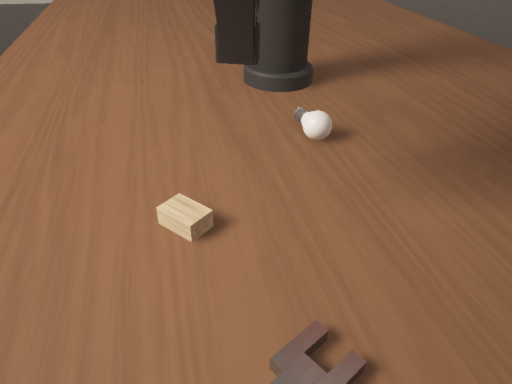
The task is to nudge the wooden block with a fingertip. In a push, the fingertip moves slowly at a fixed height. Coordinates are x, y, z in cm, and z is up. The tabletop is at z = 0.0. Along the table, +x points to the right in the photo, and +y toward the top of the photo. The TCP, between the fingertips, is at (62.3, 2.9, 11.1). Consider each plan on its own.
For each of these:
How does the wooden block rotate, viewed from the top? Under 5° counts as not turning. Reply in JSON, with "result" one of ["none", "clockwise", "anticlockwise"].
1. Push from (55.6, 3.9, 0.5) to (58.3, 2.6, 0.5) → {"result": "clockwise"}
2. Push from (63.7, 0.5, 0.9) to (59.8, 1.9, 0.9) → {"result": "anticlockwise"}
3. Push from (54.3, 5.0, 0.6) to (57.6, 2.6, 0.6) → {"result": "none"}
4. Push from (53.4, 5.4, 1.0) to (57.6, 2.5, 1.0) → {"result": "none"}
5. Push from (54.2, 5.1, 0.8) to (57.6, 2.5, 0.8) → {"result": "none"}
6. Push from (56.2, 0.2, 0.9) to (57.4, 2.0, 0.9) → {"result": "clockwise"}
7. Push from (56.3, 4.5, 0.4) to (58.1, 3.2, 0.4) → {"result": "clockwise"}
